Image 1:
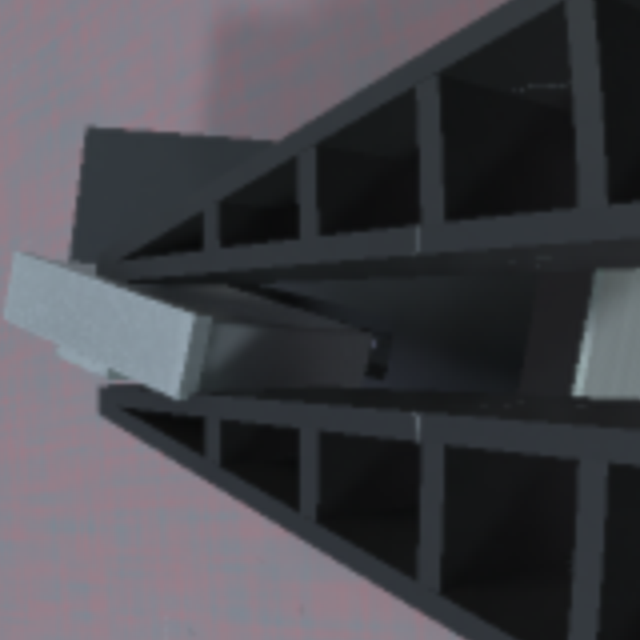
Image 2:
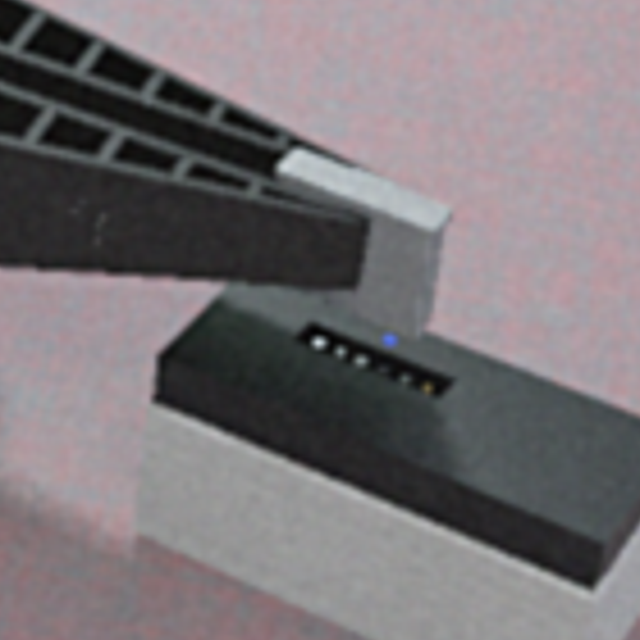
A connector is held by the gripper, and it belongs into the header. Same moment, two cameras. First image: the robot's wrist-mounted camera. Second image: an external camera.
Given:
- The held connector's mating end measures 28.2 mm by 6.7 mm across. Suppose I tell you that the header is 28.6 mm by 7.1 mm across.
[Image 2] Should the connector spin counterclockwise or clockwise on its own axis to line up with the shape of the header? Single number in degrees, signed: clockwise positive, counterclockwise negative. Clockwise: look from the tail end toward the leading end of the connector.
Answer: -2.3
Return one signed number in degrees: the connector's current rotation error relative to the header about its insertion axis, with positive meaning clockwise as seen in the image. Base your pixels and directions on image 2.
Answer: 2.3
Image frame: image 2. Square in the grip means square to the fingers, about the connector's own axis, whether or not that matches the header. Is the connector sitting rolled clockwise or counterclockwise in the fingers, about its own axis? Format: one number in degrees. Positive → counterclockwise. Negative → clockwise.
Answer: -13.9
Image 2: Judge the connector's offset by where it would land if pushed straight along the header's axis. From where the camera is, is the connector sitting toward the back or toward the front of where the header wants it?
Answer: back
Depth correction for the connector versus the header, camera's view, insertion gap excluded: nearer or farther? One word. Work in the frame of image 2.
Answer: nearer
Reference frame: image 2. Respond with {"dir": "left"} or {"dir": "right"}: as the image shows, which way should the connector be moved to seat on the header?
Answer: {"dir": "right"}
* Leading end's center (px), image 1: (271, 332)
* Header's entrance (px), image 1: (300, 325)
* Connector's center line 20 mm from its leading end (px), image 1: (123, 320)
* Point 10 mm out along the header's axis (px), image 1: (237, 322)
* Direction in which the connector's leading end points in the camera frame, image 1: [0.82, 0.05, 0.57]
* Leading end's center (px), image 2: (350, 301)
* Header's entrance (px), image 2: (373, 359)
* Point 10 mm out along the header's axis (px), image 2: (381, 313)
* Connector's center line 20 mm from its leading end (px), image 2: (361, 208)
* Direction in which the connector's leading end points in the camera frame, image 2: [0.00, 0.81, 0.59]
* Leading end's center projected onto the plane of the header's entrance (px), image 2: (343, 346)
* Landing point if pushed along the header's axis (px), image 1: (335, 335)
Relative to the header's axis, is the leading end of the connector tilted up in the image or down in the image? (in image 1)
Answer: Down
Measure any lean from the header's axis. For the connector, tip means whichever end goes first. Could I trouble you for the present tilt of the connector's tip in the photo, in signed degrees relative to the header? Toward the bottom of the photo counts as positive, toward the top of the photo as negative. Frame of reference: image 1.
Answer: +2.1°
